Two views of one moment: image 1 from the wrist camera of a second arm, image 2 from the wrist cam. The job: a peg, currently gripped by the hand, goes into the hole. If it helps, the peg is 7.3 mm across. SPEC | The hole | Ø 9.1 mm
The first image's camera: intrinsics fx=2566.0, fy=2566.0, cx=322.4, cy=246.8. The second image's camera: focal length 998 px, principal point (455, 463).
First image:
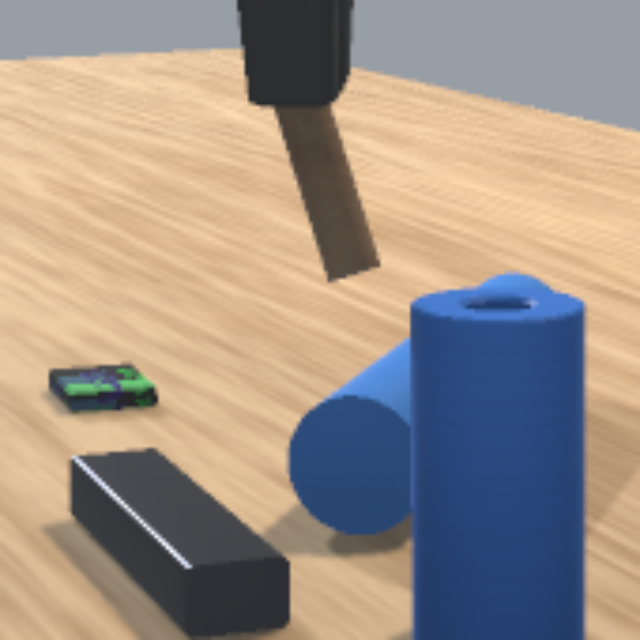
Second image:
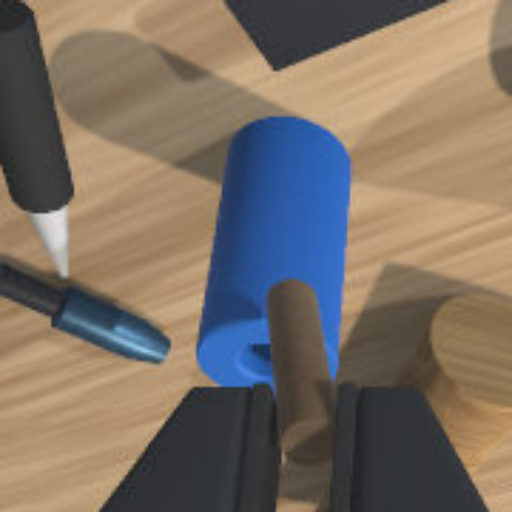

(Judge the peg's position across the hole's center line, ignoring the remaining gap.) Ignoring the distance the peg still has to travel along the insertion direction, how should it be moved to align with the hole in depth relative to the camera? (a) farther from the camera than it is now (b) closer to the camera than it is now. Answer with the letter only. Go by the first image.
b
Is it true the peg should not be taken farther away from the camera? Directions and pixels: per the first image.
Yes
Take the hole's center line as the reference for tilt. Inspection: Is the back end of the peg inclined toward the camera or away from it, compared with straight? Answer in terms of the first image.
The back end is inclined 13° away from the camera.
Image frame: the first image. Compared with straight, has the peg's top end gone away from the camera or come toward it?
Away
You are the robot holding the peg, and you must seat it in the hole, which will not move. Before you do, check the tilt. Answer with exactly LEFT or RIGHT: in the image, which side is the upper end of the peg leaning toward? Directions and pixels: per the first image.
LEFT
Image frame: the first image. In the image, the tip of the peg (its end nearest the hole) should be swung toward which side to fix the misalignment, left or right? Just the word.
left
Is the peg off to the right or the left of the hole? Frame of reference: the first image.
It's off to the left.
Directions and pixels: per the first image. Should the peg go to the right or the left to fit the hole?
It should go to the right.
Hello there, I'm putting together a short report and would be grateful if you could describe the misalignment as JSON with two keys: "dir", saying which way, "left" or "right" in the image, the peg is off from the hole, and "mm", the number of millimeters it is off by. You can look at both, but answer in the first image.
{"dir": "left", "mm": 18.5}
